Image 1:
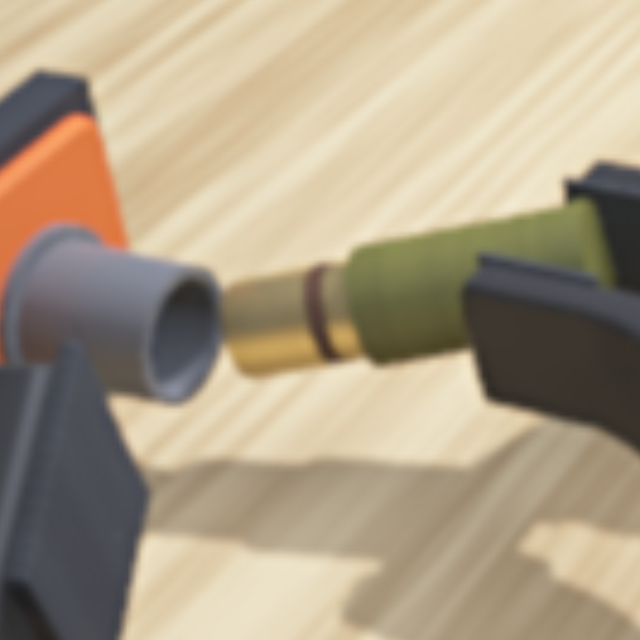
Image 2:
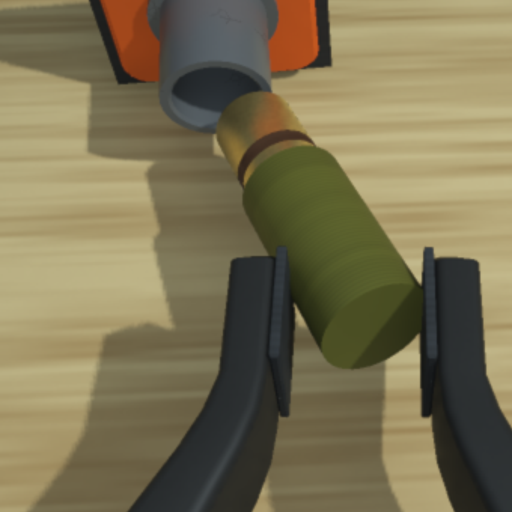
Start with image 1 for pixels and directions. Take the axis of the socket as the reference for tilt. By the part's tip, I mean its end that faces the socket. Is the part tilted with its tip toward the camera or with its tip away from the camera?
It's tilted 7° with its tip toward the camera.
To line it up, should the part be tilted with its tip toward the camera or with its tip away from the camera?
Tilt it 7° with its tip away from the camera.
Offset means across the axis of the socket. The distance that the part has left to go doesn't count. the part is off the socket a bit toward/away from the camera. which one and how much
away, 5.4 mm
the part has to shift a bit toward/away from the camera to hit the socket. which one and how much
toward, 5.4 mm
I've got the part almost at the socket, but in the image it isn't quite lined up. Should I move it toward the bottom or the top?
bottom
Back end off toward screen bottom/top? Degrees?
Toward screen top, 21°
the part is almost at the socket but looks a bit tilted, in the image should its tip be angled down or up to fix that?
its tip should be angled up.
